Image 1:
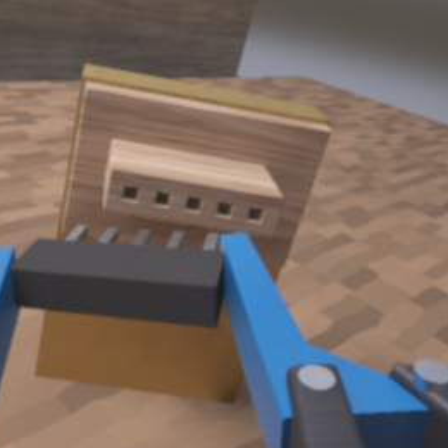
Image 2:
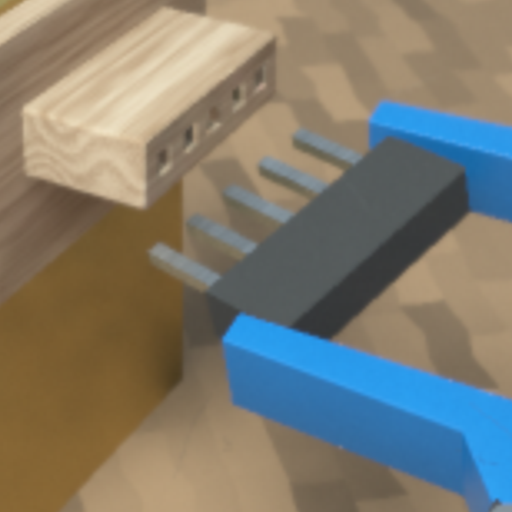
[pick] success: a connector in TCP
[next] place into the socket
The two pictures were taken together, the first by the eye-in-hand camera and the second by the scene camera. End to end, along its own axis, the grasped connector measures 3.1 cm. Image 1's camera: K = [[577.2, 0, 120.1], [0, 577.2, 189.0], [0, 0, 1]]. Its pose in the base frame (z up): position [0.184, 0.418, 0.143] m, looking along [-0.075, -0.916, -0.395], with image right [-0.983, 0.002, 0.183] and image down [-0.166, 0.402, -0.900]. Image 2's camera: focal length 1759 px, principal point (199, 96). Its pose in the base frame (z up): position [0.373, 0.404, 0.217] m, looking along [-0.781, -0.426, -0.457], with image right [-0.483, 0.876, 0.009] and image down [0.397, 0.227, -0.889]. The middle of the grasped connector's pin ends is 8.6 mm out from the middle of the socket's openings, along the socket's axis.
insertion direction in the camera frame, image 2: [-0.88, -0.23, 0.43]
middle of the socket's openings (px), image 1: (193, 204)
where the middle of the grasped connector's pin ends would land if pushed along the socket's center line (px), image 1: (144, 217)
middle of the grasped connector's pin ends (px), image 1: (146, 233)
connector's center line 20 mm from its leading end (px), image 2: (325, 242)
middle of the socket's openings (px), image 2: (214, 117)

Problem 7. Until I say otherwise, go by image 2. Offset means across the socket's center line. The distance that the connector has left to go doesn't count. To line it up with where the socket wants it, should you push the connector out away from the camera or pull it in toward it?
Push out

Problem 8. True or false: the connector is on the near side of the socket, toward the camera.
True
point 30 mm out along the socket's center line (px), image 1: (211, 268)

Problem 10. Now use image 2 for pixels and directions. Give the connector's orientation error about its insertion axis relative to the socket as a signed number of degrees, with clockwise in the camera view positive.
-14°

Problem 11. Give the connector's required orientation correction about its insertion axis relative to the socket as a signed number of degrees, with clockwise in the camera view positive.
14°
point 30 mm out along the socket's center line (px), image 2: (388, 163)
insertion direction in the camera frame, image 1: [0.00, -0.40, 0.92]
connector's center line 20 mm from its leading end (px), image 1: (123, 272)

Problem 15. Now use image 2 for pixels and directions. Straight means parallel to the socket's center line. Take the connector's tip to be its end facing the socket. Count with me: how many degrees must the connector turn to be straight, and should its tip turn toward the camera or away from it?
14 degrees, toward the camera.

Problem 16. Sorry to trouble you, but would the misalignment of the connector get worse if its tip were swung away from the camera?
Yes
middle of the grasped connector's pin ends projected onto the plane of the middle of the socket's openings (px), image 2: (179, 179)

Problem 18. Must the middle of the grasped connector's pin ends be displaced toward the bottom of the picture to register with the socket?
no

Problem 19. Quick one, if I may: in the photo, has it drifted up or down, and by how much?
Down, 11 mm
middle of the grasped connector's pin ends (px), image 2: (228, 193)
